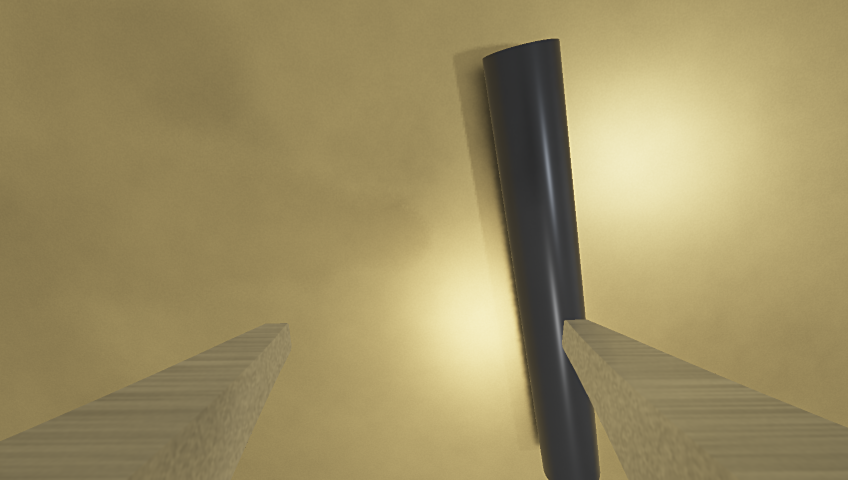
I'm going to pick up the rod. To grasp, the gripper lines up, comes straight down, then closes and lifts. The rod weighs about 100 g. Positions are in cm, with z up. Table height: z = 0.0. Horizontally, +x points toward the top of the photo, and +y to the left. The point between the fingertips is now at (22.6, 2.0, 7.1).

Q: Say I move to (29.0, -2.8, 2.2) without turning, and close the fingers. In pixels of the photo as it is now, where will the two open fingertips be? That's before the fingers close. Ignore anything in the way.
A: (456, 100) and (670, 97)

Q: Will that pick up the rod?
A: No
